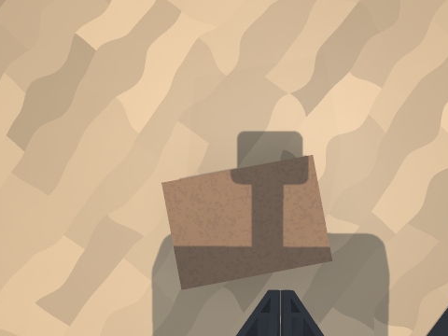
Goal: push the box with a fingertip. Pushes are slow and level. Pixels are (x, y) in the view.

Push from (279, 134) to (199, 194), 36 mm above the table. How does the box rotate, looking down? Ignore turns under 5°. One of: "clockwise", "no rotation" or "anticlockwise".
anticlockwise
